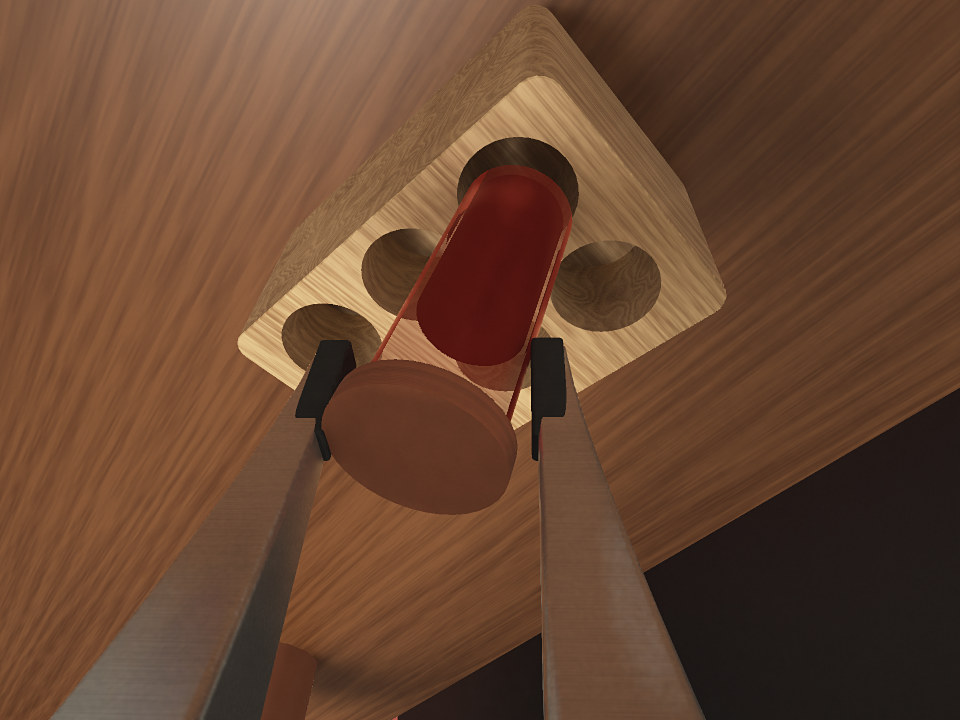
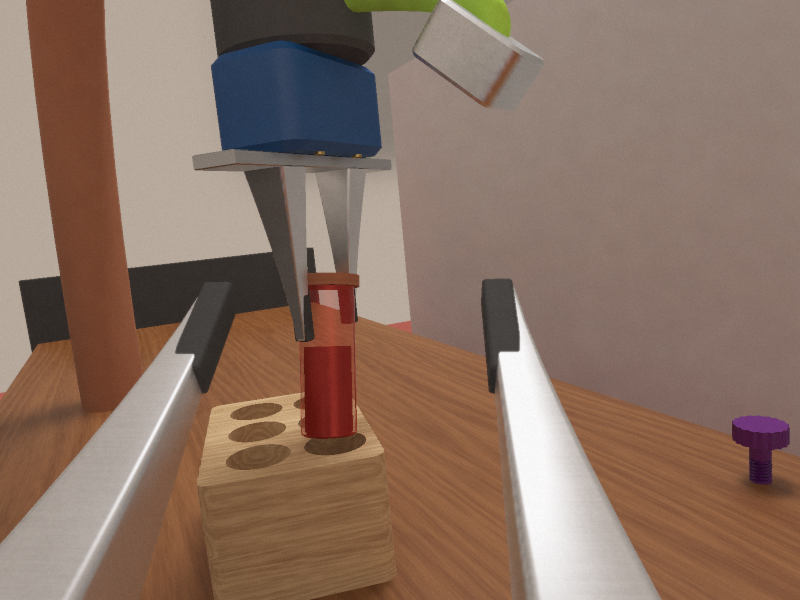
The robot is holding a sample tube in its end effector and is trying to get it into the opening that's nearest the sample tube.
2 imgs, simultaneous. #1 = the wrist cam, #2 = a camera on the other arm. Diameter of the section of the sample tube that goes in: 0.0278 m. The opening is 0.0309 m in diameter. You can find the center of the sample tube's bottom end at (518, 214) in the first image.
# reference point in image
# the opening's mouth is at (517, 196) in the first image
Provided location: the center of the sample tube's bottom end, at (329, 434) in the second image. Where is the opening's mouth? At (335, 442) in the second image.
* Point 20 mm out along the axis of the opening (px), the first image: (517, 236)
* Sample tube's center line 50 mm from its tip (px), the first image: (462, 342)
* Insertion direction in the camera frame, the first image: [0.04, -0.66, 0.75]
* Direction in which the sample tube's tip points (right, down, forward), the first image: [0.25, -0.67, 0.70]
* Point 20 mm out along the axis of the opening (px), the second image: (330, 404)
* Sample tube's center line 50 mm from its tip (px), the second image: (327, 334)
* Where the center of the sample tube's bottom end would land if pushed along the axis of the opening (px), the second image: (330, 442)
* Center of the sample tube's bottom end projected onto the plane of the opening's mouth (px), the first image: (518, 206)
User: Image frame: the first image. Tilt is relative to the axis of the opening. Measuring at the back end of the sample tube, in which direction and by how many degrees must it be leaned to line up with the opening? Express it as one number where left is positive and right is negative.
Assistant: -12°
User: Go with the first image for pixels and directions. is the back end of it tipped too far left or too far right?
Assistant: left
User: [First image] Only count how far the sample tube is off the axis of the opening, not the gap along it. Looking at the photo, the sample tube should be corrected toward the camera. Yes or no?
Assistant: Yes
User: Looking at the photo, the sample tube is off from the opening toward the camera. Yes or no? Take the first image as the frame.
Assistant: No
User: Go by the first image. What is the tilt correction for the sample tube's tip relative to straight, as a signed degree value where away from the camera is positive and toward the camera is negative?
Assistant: +2°
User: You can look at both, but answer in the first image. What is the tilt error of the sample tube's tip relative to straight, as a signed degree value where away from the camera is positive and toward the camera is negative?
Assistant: -2°
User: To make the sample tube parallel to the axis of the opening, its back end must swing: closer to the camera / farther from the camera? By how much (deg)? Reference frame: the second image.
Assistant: Closer, 11 degrees
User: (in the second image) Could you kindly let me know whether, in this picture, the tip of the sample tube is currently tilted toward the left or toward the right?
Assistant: The tip is tilted toward the left.
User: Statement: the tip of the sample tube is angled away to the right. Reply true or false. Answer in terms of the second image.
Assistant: false
